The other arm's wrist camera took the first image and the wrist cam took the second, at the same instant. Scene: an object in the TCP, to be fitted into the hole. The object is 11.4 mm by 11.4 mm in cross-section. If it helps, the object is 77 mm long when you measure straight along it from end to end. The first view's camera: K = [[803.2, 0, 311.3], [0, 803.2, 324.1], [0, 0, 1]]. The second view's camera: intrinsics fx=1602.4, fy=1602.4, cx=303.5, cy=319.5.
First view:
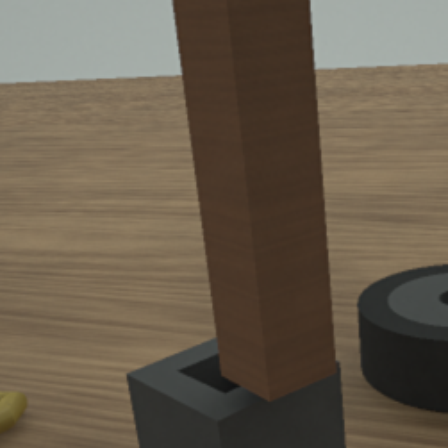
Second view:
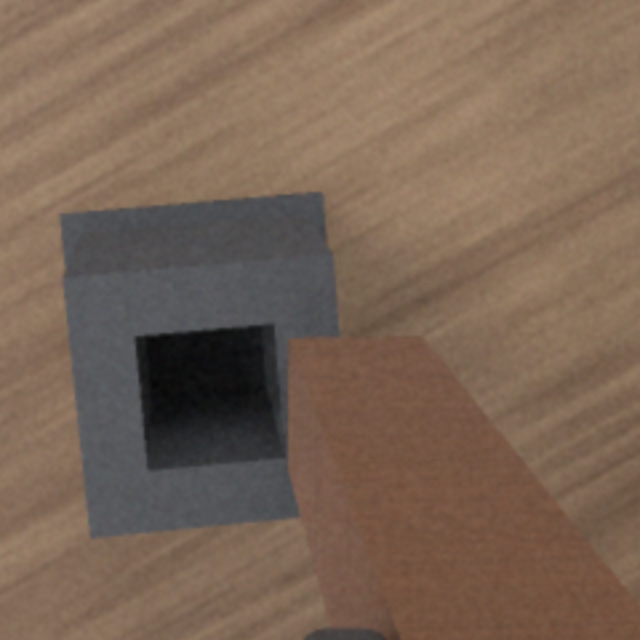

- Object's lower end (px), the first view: (278, 373)
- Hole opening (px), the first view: (232, 367)
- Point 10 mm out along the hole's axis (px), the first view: (224, 305)
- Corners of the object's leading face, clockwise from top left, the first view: (221, 375), (286, 349), (336, 372), (269, 401)
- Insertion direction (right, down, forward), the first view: [0.08, 0.92, 0.38]
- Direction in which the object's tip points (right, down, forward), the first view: [0.08, 0.92, 0.38]
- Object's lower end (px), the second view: (355, 403)
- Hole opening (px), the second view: (210, 397)
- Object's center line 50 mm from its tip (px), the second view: (460, 619)
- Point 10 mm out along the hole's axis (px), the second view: (213, 426)
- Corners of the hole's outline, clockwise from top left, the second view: (134, 336), (274, 323), (285, 458), (147, 471)
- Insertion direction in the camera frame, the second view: [-0.08, -0.18, 0.98]
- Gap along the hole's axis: 3 mm
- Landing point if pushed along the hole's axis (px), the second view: (351, 395)
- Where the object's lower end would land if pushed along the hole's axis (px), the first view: (280, 393)

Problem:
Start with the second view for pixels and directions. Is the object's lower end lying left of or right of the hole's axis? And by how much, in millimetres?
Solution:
Right, 12 mm

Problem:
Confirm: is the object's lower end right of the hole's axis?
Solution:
Yes

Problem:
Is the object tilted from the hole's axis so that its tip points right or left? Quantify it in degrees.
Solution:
0 degrees
